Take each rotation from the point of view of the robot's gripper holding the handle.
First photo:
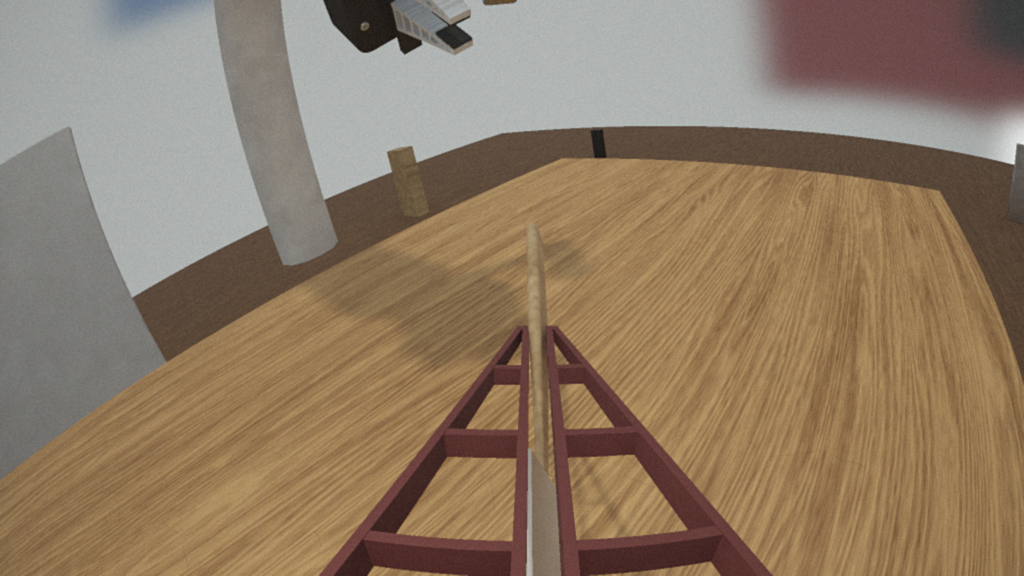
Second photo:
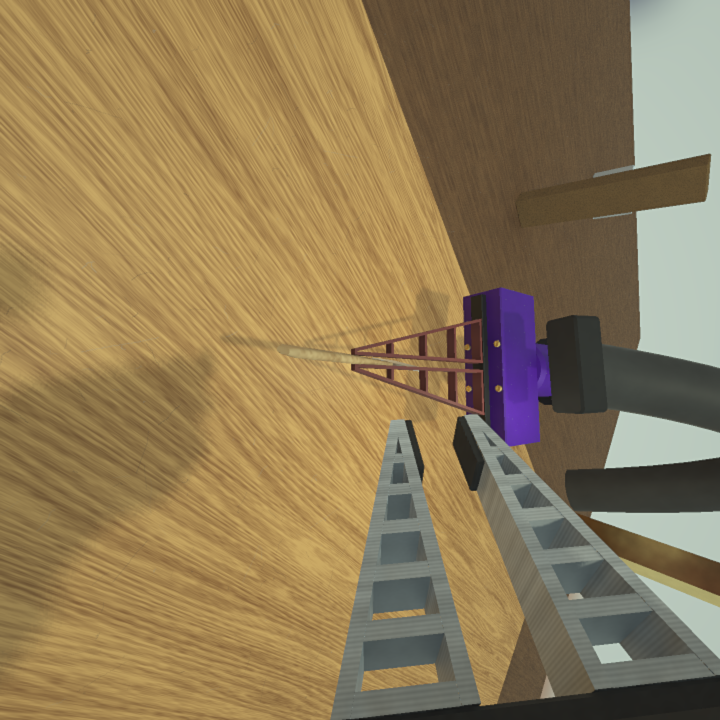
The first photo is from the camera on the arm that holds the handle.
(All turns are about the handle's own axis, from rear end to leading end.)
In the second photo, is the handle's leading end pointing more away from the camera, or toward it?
Toward
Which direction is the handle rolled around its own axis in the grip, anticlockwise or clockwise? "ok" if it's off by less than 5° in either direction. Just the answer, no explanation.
Anticlockwise
